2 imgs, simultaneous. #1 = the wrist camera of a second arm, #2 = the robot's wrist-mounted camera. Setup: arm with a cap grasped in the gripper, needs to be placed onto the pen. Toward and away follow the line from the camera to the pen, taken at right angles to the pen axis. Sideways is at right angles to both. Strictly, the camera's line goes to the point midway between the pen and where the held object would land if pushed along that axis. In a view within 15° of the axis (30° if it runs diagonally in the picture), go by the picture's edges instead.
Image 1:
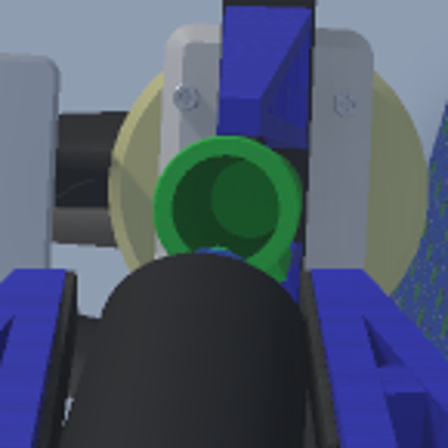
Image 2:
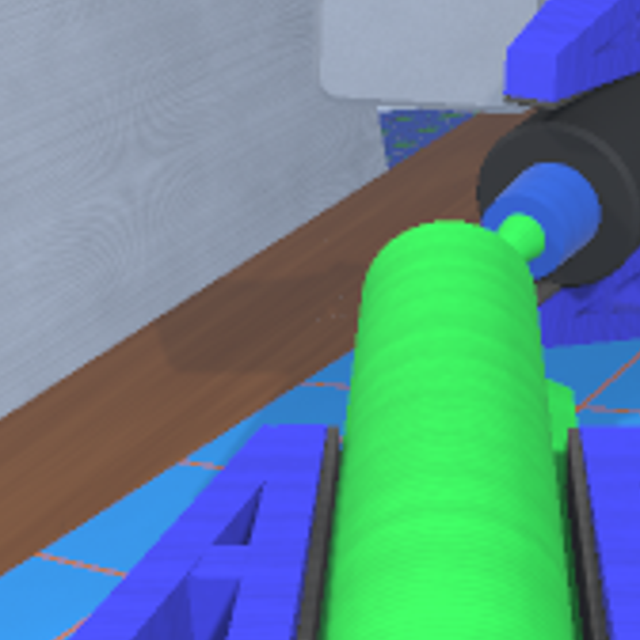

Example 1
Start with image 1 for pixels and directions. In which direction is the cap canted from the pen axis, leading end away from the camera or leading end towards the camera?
Towards

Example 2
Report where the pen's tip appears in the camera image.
(219, 259)

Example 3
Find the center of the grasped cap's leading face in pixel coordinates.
(225, 209)

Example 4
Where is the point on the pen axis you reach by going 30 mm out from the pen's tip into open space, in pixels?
(243, 128)

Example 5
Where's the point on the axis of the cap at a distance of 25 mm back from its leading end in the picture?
(240, 202)

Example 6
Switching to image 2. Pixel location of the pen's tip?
(498, 259)

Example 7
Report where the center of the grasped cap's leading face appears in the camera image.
(449, 299)

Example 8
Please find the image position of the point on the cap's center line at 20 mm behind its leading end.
(448, 418)

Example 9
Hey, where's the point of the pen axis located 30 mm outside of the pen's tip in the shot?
(330, 409)

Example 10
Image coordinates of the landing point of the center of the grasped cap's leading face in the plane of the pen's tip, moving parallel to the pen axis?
(498, 256)

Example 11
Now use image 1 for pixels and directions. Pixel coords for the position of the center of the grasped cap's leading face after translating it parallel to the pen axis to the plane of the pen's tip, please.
(215, 259)

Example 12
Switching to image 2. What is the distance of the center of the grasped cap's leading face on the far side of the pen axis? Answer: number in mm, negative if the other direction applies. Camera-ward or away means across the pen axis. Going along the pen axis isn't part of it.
-0.2
